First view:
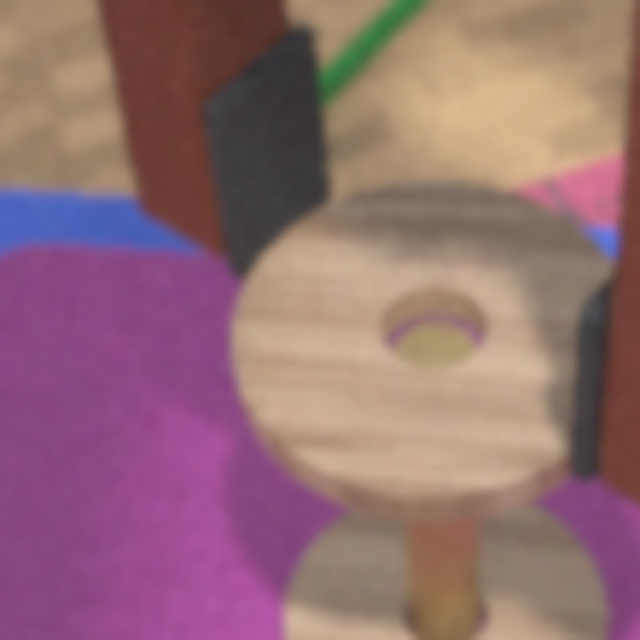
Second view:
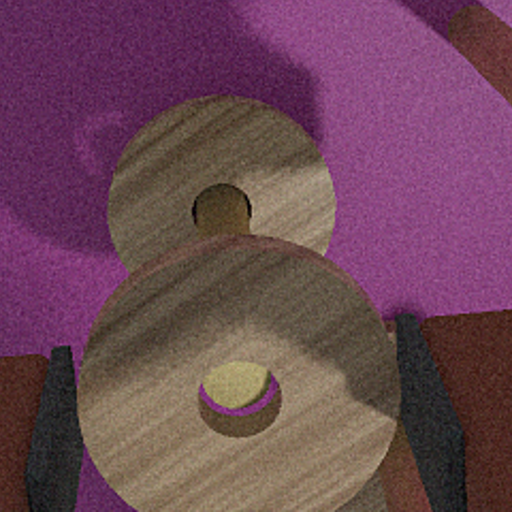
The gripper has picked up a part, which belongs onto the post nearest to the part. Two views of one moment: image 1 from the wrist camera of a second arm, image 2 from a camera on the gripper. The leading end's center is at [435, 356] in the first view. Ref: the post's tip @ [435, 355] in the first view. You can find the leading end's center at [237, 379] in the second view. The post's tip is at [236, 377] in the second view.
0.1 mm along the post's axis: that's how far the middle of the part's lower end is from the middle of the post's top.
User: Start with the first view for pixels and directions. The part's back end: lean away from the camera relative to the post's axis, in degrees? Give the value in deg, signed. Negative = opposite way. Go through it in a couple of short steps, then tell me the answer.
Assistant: If it were straight, the part would be seen about 38° from end-on
It's seen about 38° from end-on
Its back end leans 38 - 38 = 0°
Answer: 0
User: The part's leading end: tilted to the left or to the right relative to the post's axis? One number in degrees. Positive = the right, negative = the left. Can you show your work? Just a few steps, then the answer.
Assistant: Leading end at [435, 356]
10 mm back along its center line: [432, 292]
If it were straight, that would be at [432, 292]
The difference has a component of 0.0 px to the left
At about 10.32 px/mm, that's 0.0 / 10.32 = 0.0 mm
Its back end leans asin(0.0 / 10) = 0° that way
Answer: 0
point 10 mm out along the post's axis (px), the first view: [432, 292]
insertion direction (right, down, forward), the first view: [0.02, 0.64, 0.76]
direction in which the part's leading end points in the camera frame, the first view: [0.02, 0.64, 0.76]
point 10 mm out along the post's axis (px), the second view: [241, 424]
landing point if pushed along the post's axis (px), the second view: [237, 378]
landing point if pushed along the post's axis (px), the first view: [435, 356]
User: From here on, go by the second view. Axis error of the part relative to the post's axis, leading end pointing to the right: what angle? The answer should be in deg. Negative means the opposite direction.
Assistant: 0
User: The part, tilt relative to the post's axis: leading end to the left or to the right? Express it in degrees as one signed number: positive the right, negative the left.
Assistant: 0
